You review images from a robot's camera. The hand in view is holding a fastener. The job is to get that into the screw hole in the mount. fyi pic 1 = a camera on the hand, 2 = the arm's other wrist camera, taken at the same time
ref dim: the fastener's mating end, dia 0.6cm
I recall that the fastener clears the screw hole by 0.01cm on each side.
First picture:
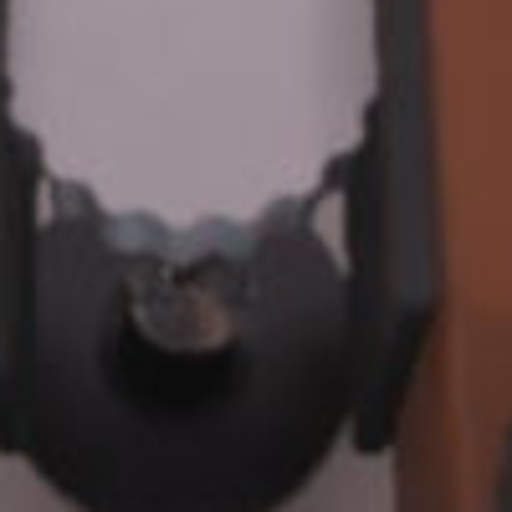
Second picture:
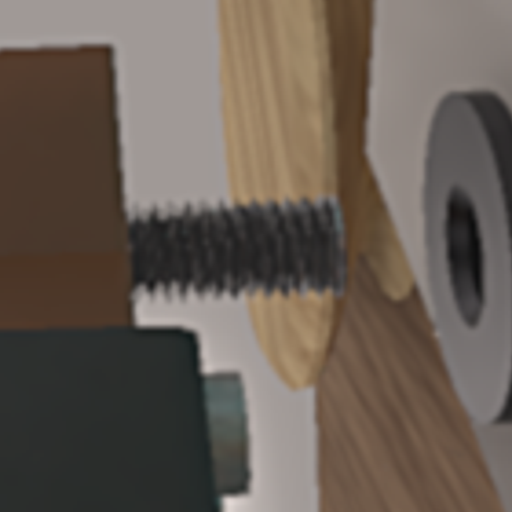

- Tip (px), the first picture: (192, 292)
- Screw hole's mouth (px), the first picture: (177, 342)
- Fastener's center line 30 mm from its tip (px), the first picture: (192, 68)
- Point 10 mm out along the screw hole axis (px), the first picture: (181, 289)
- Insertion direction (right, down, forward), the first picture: [-0.03, 0.49, 0.87]
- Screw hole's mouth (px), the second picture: (464, 254)
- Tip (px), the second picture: (338, 245)
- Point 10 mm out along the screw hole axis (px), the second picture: (288, 261)
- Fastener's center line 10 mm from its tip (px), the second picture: (163, 251)
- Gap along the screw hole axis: 7.1 mm
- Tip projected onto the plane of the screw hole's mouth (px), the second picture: (464, 240)
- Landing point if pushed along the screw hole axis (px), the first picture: (188, 330)
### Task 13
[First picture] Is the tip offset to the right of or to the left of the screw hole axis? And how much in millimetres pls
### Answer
Right, 0.6 mm
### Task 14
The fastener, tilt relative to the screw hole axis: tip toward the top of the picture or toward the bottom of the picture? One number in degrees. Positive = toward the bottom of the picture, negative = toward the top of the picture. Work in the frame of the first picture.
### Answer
+1
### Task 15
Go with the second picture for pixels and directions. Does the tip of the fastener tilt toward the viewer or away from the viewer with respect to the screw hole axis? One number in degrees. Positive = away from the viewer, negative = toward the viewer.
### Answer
-2
